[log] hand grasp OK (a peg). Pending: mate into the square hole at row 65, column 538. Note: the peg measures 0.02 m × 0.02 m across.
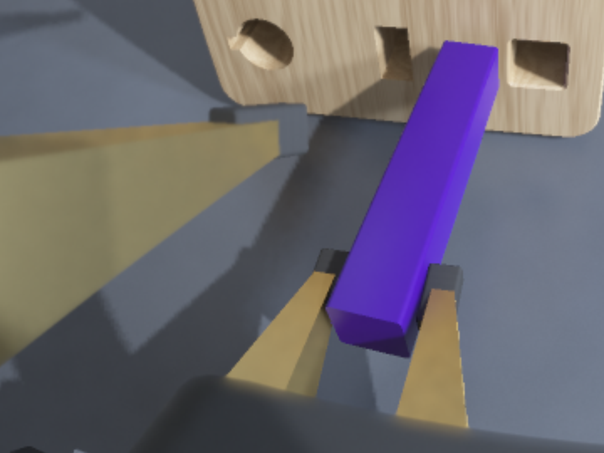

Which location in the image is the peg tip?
[471, 65]
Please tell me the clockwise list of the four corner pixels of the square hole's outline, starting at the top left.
[510, 40], [567, 45], [564, 88], [510, 84]
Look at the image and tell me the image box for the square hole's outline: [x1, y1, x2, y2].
[510, 40, 567, 88]
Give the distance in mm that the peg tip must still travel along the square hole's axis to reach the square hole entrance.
4.3 mm
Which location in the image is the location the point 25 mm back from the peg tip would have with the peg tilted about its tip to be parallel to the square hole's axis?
[459, 112]
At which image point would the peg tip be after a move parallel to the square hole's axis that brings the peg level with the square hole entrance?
[473, 58]
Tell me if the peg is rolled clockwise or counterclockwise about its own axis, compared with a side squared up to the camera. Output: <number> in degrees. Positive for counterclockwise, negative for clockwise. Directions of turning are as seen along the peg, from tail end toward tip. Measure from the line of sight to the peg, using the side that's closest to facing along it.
18
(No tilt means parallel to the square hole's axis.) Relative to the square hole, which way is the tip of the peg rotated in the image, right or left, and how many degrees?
Right, 5 degrees
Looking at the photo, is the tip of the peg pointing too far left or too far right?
It's pointing too far right.
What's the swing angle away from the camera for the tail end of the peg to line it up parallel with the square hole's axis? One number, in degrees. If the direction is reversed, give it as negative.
-1
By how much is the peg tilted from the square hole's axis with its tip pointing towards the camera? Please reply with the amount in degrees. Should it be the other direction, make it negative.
1
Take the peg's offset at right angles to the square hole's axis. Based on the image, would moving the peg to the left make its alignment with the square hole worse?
Yes
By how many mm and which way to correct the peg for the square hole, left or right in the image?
23.6 mm right
